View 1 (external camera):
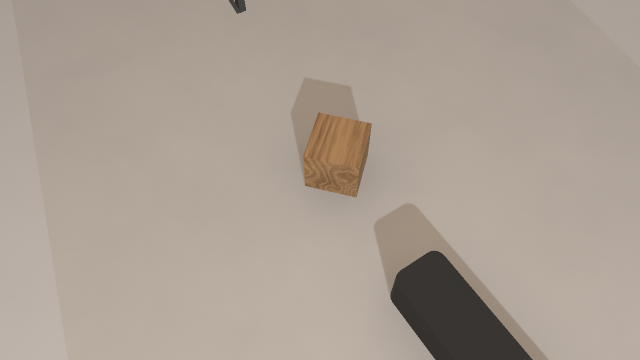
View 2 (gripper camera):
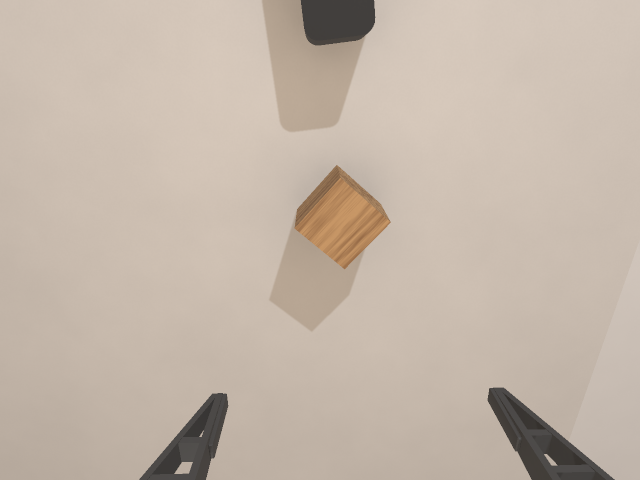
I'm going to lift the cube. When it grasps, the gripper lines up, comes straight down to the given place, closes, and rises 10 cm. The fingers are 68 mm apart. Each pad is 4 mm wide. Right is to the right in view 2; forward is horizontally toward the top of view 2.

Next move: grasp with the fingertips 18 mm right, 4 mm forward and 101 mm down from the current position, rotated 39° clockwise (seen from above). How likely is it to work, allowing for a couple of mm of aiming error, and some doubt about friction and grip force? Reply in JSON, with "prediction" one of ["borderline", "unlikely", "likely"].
{"prediction": "unlikely"}
